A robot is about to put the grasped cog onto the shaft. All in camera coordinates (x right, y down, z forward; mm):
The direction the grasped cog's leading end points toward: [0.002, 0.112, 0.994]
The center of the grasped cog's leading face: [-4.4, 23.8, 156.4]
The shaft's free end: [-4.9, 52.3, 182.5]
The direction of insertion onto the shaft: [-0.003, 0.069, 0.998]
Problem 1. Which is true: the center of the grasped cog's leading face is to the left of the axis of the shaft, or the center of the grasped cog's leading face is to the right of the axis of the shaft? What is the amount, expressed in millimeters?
right, 0.4 mm

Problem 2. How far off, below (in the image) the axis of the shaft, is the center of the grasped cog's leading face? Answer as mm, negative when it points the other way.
-26.6

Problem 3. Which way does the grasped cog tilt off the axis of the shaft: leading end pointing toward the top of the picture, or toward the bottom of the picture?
down

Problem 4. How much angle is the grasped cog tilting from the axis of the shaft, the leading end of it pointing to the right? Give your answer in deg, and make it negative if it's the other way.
0
